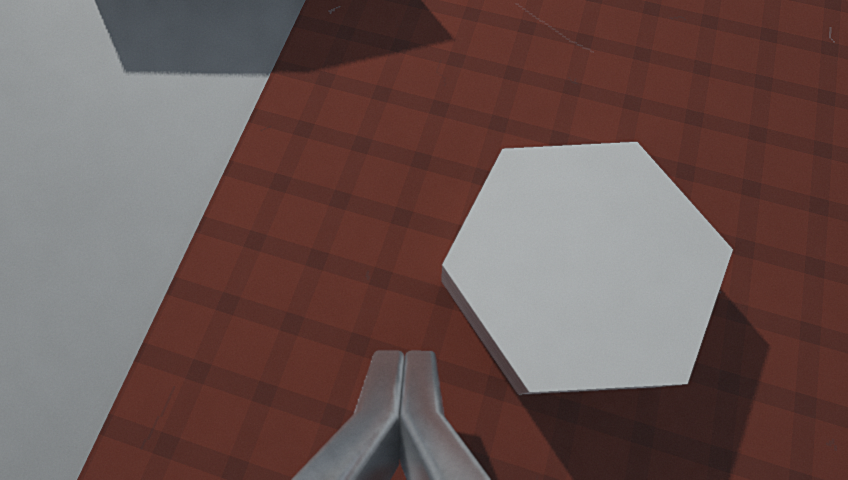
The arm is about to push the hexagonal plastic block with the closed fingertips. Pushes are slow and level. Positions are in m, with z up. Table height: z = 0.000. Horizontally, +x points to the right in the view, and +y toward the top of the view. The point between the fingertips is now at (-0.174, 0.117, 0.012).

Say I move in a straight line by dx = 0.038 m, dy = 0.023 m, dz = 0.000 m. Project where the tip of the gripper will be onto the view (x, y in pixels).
(531, 299)

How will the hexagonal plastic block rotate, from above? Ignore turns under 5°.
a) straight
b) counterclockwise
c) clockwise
a
